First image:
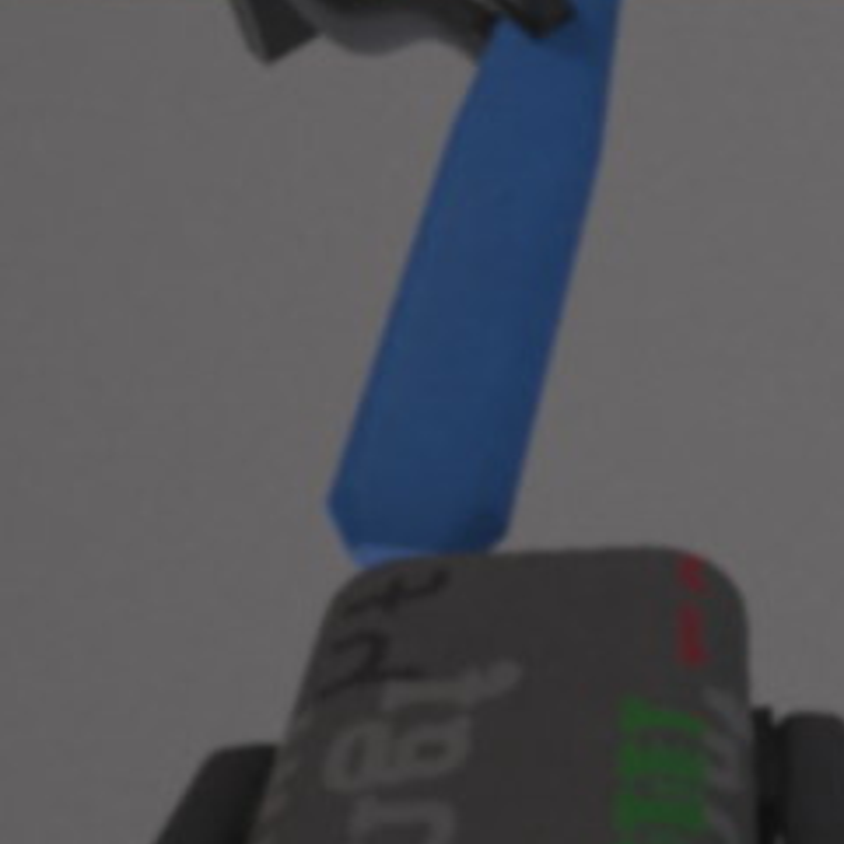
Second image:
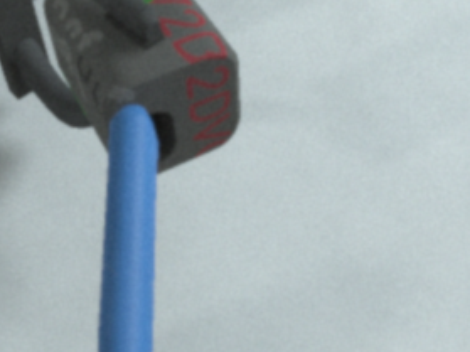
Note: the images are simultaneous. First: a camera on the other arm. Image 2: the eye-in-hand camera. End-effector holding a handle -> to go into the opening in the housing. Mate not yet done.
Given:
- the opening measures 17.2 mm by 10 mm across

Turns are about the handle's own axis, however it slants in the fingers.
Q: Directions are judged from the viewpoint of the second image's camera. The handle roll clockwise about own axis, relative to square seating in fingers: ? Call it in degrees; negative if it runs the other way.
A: -4
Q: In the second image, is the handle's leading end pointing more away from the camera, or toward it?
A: away
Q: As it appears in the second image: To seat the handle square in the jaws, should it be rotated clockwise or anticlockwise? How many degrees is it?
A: clockwise, 4 degrees
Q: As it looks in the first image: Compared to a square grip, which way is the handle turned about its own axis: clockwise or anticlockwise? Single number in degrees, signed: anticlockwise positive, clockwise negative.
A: -4
